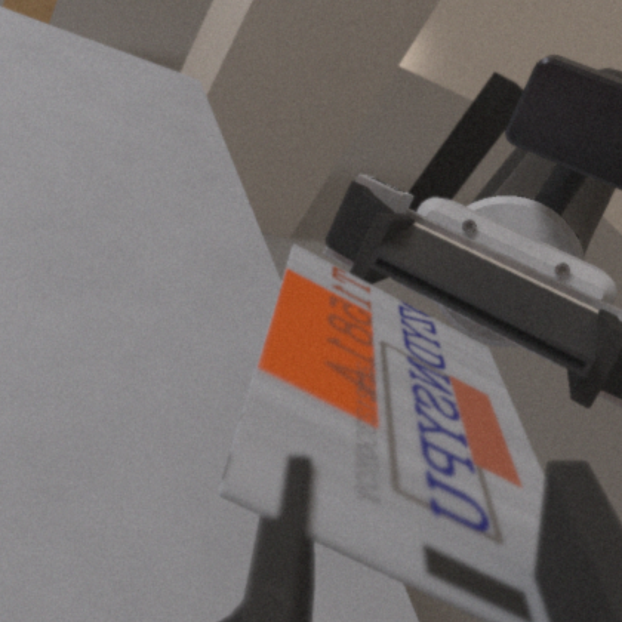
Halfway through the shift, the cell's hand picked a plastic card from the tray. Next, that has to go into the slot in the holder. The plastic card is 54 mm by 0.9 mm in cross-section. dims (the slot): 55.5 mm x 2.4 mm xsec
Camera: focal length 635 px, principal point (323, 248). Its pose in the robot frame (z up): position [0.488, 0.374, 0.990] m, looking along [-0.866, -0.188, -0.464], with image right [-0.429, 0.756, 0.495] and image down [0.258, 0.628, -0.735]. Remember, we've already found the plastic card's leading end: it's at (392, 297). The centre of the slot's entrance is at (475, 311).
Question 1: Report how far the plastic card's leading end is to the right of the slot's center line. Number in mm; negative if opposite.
-18
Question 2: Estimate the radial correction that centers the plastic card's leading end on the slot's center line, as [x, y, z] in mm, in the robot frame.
[-0.3, 17.2, 6.8]
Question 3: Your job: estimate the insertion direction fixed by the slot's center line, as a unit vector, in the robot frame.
[-1.00, 0.00, -0.05]
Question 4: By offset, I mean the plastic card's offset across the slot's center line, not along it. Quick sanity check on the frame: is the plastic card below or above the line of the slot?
Above
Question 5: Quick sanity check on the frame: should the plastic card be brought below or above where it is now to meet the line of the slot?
Below
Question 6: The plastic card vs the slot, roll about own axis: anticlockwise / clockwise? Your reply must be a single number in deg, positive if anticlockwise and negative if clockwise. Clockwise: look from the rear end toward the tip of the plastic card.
-9
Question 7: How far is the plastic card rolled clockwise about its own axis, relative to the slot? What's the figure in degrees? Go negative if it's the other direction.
+9
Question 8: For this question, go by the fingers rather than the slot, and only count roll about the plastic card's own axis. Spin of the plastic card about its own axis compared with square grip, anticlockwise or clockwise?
Clockwise
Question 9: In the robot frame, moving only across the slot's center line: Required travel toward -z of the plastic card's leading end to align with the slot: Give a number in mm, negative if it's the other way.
-7
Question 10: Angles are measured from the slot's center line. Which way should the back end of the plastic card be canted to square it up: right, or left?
It should be canted left.
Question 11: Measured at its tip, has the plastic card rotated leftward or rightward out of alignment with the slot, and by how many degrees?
Leftward, 21°
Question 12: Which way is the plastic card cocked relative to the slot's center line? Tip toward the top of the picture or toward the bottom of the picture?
Up
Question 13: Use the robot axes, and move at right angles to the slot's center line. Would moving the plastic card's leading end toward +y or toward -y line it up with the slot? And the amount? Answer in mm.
17 mm +y
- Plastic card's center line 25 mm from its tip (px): (399, 345)
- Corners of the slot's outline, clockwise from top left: (377, 256), (586, 362), (582, 371), (374, 264)
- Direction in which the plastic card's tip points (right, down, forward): [0.05, -0.31, 0.95]
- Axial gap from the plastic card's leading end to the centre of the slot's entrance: 10 mm
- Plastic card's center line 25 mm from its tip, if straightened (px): (354, 333)
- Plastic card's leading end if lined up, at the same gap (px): (466, 324)
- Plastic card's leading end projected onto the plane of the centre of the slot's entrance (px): (404, 286)
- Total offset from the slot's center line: 18 mm
